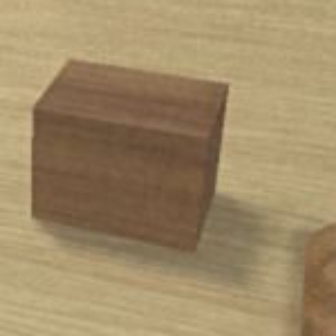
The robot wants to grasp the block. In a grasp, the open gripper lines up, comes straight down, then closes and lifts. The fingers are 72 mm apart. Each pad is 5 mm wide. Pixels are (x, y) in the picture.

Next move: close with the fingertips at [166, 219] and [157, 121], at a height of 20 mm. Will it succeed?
Yes.
